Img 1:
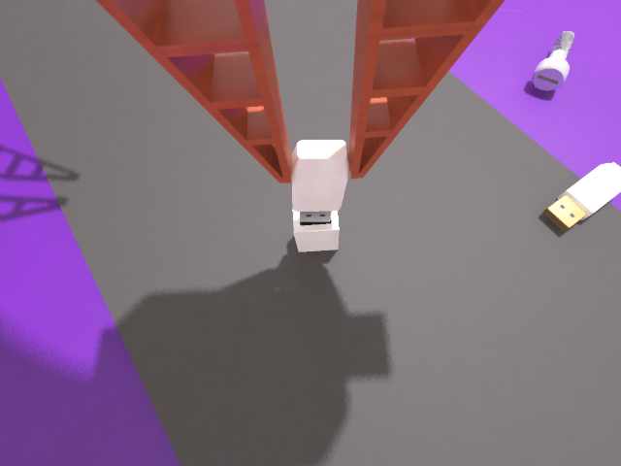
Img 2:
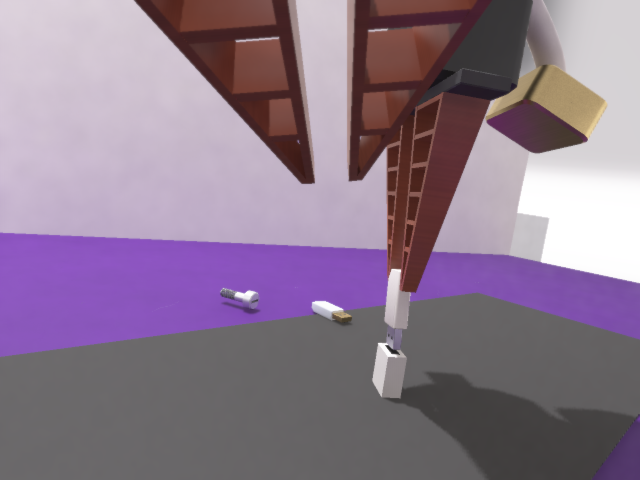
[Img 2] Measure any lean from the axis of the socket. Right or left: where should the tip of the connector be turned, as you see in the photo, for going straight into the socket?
left
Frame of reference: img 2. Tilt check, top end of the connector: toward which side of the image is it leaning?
Left
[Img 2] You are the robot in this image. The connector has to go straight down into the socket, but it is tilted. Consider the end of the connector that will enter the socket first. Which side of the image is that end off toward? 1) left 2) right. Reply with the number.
2
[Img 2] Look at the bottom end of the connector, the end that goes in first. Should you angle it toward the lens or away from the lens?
away
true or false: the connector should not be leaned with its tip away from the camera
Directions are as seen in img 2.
false
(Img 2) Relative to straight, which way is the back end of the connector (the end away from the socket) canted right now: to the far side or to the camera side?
Far side
